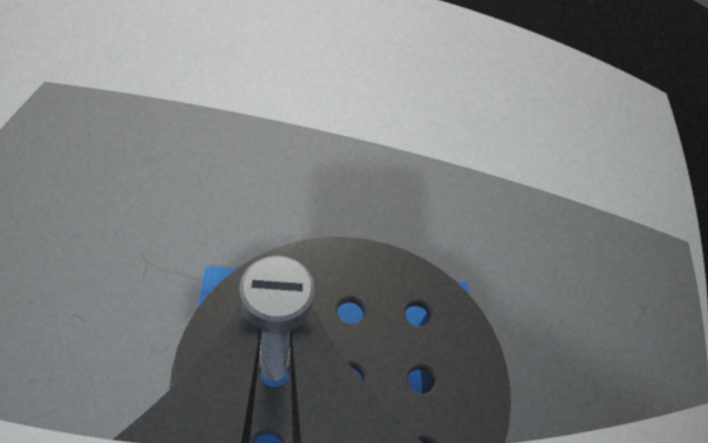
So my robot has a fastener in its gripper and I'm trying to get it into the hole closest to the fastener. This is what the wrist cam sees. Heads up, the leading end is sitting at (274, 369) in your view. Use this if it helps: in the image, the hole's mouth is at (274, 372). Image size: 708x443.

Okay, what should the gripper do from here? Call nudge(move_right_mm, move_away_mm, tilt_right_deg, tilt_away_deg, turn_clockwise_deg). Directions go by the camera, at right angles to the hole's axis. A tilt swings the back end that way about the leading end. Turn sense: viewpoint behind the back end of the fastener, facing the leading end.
nudge(0.1, -0.1, -1, 0, 0)
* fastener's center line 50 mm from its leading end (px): (276, 292)
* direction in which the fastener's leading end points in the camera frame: [0.03, 0.58, 0.82]
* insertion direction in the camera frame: [0.05, 0.58, 0.82]
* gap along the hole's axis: 2 mm
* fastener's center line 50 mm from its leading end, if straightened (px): (273, 292)
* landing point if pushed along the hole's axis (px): (274, 372)
